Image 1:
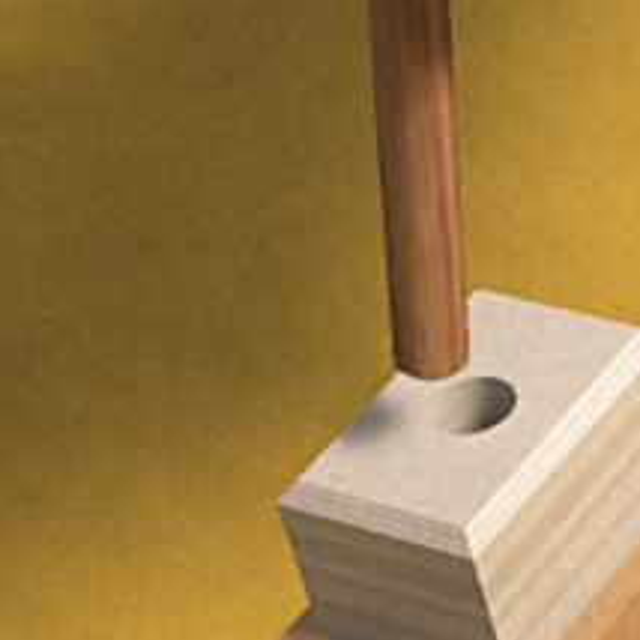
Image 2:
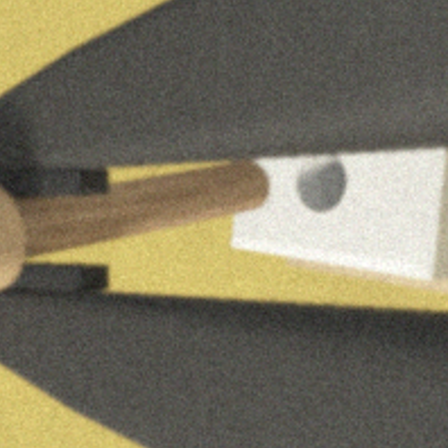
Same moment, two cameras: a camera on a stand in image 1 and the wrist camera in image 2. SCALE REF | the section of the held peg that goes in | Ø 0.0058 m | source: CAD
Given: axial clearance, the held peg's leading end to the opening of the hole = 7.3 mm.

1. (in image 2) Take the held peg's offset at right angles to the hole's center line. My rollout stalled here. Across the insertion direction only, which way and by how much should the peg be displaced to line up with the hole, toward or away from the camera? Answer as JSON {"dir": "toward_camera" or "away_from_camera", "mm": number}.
{"dir": "toward_camera", "mm": 3.6}

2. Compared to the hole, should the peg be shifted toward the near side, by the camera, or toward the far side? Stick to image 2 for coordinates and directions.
Toward the near side, 3.6 mm.

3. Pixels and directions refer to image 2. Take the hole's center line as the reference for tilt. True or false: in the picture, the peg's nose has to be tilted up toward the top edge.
False

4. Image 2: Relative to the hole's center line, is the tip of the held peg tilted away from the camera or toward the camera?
away

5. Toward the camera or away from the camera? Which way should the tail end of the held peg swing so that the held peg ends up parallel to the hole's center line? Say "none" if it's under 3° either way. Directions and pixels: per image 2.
away

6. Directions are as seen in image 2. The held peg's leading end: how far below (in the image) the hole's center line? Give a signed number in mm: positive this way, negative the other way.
0.5
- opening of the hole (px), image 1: (472, 405)
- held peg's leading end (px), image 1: (431, 361)
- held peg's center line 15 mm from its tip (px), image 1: (420, 192)
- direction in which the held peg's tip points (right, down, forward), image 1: [0.02, 0.84, 0.55]
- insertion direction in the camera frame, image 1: [0.20, 0.79, 0.58]
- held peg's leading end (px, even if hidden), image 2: (250, 185)
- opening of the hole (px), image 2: (320, 182)
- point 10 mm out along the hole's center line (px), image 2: (259, 180)
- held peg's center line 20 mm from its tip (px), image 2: (136, 207)
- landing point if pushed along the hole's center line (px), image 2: (294, 186)
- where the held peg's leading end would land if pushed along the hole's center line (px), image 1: (454, 436)

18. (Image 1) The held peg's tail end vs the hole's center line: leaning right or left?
right

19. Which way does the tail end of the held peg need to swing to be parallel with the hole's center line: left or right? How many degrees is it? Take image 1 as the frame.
10.5° left
